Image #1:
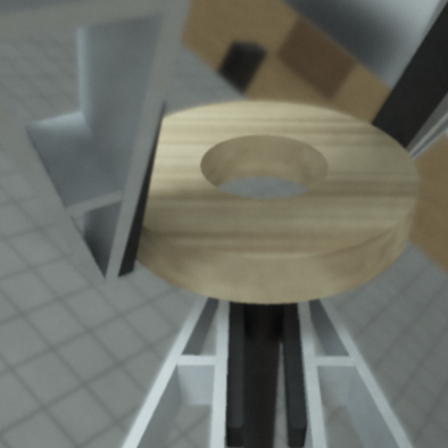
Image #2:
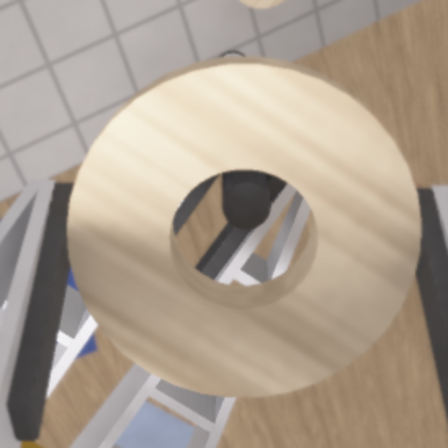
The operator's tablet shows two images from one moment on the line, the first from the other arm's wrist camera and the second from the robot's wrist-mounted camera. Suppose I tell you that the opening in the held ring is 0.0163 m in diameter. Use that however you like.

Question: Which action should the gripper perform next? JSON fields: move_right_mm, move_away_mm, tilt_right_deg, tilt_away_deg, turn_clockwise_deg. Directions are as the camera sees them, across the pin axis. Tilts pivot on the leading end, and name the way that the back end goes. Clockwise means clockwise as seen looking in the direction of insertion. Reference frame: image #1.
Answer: {"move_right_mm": 0.6, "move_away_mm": 0.3, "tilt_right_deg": 0, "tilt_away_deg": 0, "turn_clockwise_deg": 0}
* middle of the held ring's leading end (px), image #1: [262, 207]
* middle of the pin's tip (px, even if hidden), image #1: [266, 241]
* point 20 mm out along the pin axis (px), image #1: [270, 107]
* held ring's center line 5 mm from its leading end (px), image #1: [263, 174]
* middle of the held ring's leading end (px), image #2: [242, 221]
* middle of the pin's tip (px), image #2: [246, 206]
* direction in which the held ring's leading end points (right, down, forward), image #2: [0.01, -0.28, 0.96]
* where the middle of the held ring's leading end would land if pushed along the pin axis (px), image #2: [241, 205]
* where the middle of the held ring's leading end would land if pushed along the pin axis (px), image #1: [261, 242]
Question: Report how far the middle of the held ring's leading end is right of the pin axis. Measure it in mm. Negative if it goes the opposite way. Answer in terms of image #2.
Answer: -1
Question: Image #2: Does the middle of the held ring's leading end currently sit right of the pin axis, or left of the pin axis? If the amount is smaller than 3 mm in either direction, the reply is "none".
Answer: none
